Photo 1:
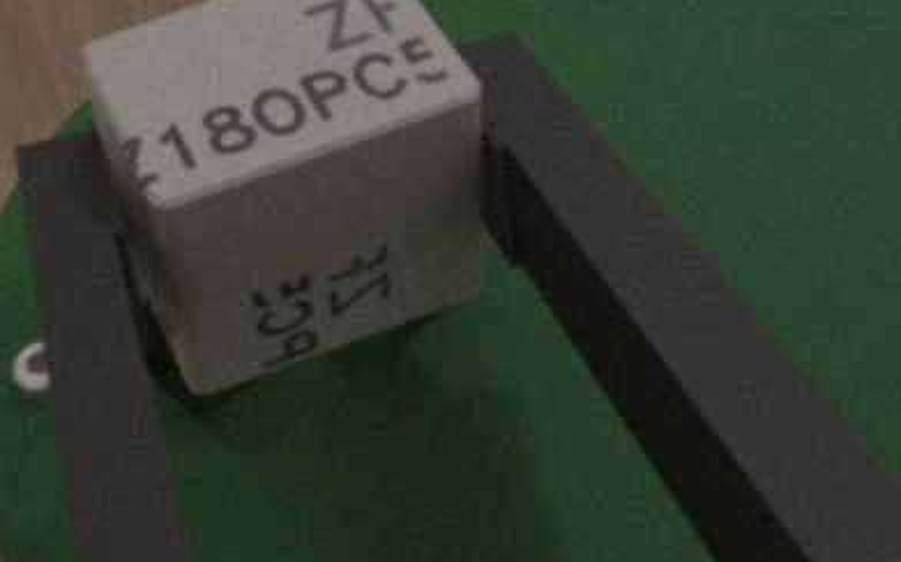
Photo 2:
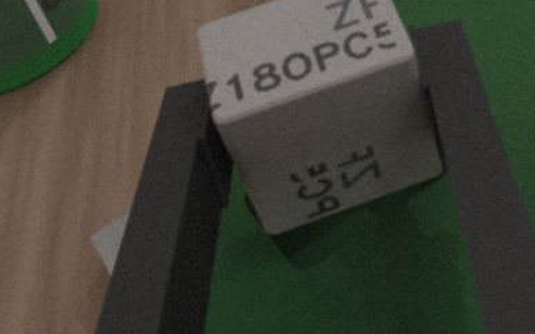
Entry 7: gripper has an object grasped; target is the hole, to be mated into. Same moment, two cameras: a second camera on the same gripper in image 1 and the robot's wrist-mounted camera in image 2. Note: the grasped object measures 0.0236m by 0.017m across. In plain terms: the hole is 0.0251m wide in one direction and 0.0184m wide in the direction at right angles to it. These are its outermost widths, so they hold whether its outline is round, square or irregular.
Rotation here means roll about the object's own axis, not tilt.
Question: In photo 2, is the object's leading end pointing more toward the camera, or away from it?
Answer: away

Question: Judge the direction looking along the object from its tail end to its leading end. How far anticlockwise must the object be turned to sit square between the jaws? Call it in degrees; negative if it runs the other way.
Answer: -8

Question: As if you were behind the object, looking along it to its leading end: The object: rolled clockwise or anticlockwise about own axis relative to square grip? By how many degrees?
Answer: anticlockwise, 8°
